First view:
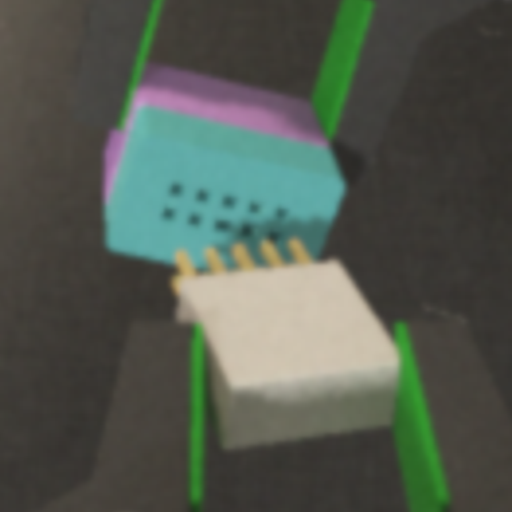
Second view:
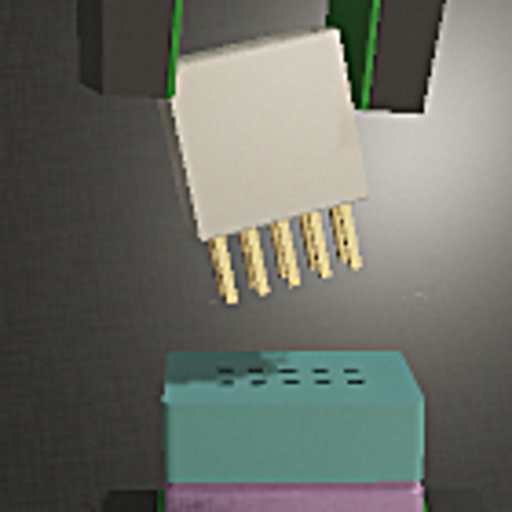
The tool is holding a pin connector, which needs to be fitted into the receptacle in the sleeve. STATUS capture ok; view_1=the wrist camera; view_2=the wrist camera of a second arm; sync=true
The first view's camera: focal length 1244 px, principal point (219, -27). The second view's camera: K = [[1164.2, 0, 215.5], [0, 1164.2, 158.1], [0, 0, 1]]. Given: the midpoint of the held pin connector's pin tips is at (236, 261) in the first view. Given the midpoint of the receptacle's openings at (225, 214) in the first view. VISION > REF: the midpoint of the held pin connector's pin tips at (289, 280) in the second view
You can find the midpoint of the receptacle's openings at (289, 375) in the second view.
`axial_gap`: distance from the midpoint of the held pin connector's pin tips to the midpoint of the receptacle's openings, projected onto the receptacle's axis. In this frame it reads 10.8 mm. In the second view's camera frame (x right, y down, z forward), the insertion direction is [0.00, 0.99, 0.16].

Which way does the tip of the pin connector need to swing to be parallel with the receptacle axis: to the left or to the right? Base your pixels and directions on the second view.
Left
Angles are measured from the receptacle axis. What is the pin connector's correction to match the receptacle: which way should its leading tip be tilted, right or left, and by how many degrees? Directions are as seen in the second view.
Left, 11 degrees
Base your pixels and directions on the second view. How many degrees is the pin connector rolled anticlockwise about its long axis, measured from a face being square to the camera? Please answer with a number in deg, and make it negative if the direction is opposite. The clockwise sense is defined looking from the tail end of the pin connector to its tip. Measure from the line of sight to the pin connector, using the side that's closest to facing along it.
14
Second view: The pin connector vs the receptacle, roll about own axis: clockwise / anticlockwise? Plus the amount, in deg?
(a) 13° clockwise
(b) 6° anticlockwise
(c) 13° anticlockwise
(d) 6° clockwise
c
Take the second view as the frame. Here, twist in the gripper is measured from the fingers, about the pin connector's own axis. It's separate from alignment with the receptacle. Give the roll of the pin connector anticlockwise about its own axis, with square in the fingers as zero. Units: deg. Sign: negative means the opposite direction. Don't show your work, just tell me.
-5
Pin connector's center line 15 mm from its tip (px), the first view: (278, 339)
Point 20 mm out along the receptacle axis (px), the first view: (244, 306)
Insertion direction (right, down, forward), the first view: [-0.10, -0.33, 0.94]
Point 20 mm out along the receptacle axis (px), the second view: (290, 196)
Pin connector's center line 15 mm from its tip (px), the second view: (262, 146)
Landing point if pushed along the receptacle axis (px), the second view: (288, 375)
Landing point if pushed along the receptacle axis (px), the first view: (226, 214)
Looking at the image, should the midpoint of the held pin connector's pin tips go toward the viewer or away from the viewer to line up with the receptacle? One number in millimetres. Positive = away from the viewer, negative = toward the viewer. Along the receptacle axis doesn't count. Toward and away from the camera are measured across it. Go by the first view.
0.0
